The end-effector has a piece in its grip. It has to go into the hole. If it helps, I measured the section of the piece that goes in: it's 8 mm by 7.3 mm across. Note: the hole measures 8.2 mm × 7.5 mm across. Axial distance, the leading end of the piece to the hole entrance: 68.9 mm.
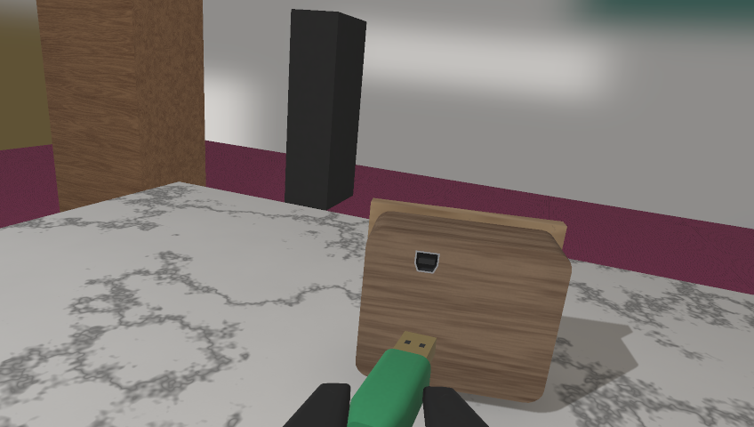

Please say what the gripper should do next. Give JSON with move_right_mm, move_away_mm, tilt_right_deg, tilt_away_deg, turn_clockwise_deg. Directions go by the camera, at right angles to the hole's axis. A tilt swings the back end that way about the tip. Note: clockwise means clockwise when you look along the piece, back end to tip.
{"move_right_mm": -0.2, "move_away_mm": 5.5, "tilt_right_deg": 12, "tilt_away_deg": 5, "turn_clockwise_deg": 2}
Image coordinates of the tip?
[419, 347]
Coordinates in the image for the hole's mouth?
[426, 262]
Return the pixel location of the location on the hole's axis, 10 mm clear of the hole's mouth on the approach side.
[425, 272]
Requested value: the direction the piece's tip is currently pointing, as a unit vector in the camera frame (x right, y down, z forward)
[0.33, -0.17, 0.93]
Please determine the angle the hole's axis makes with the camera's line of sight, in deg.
22
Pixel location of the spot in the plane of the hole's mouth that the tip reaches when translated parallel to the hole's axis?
[428, 249]
